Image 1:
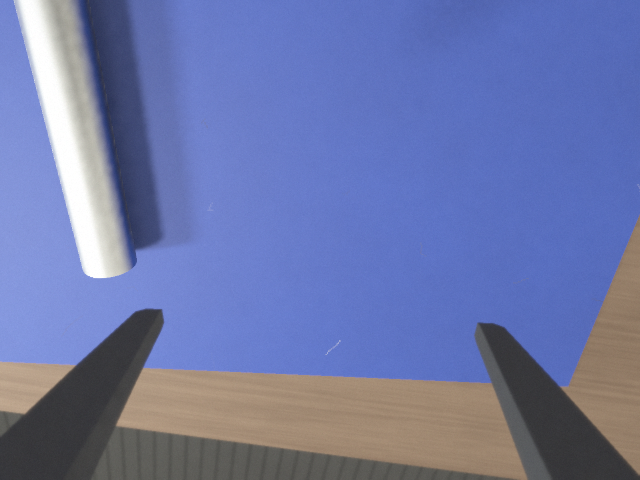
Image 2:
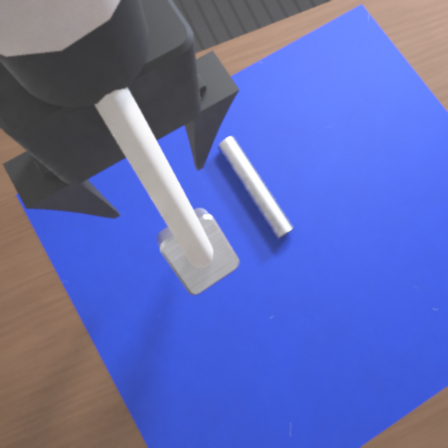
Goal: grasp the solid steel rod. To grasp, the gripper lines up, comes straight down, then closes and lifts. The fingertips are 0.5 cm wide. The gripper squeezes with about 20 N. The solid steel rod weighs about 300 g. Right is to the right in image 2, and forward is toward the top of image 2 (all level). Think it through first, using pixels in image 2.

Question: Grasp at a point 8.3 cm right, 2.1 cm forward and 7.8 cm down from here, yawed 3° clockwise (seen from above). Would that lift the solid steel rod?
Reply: Open fingertips: (220, 210) and (282, 177)
Their height above the table: 0.7 cm
Way in: clear.
The fingers overlap it by 1.4 cm from their tips.
Width at the pads: 2.0 cm
Once gripped, the pads press on it head-on.
Weight: about 300 g
Center of mass: (255, 187), 0.3 cm horizontally from the middle of where it's gripped
The pads can hold that.
Answer: Yes
